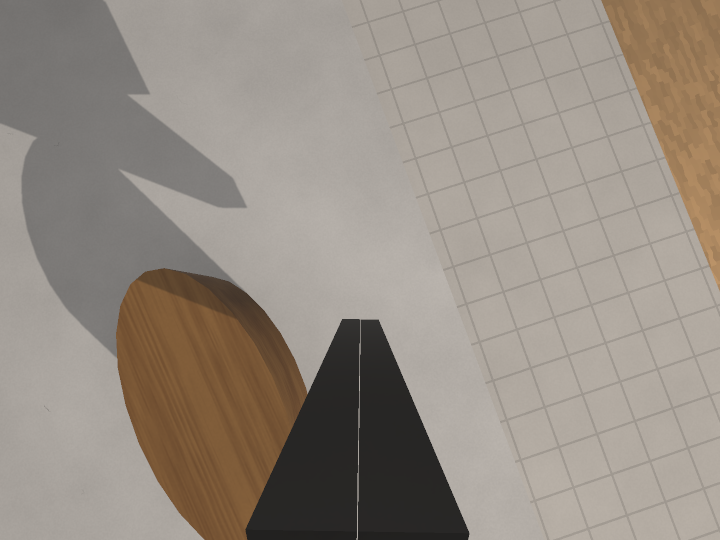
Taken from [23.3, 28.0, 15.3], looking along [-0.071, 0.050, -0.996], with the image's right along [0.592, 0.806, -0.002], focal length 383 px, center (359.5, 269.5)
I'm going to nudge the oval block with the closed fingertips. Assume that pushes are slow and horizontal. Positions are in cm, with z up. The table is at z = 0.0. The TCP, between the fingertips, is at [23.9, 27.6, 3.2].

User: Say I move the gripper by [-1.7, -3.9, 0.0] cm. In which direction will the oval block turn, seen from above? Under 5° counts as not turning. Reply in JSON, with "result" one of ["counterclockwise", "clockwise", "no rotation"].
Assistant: {"result": "counterclockwise"}
